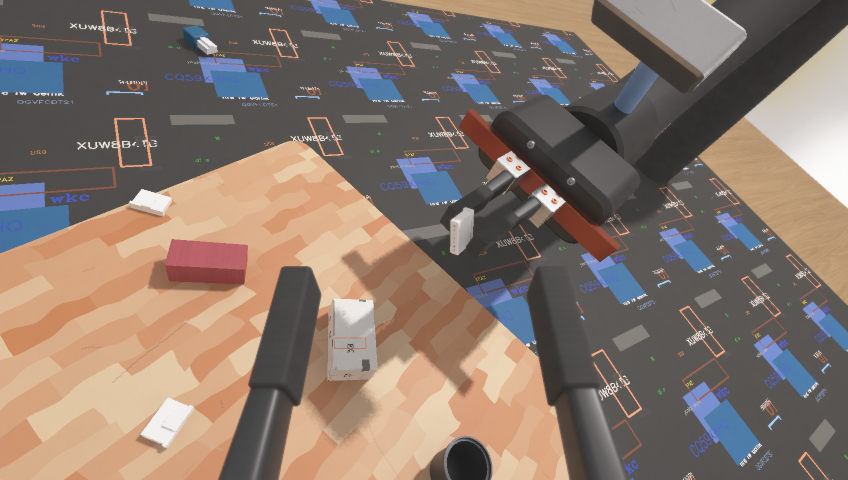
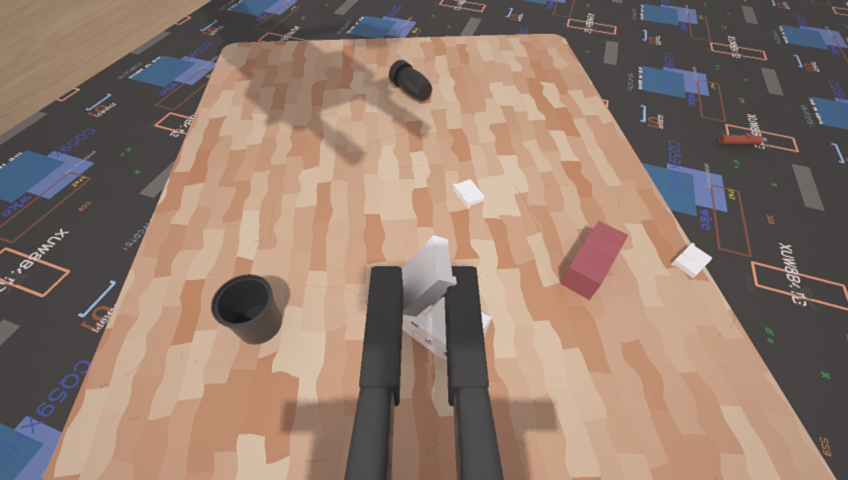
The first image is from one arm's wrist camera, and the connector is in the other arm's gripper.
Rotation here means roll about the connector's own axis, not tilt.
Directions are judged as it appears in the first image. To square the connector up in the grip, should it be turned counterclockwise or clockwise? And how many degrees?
30° clockwise

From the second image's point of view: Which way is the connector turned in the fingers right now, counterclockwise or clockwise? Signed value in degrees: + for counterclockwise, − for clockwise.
-30
